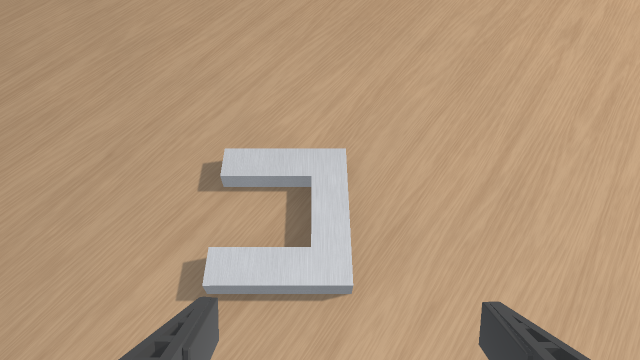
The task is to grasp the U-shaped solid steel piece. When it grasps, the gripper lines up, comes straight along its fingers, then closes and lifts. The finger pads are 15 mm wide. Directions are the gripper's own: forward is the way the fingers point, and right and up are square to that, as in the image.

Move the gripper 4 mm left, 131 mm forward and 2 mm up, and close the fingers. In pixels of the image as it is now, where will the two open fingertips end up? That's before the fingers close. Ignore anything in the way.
(263, 213) and (395, 216)

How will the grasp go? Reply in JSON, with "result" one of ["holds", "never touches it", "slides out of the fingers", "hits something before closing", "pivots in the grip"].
{"result": "holds"}

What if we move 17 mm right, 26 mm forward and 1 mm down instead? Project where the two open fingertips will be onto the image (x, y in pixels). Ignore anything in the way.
(280, 287) and (498, 291)
